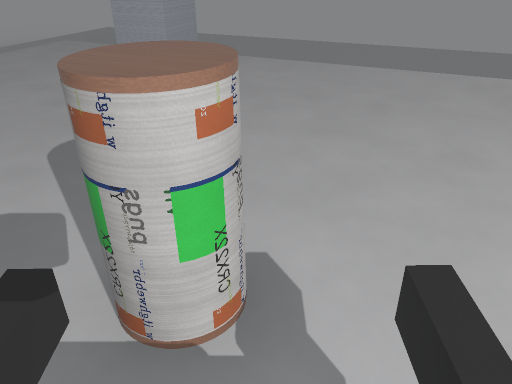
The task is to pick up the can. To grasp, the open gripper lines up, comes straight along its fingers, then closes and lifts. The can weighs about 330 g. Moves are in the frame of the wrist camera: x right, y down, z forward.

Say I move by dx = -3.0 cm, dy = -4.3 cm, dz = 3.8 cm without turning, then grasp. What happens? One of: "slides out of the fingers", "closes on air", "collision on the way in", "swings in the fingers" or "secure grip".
secure grip
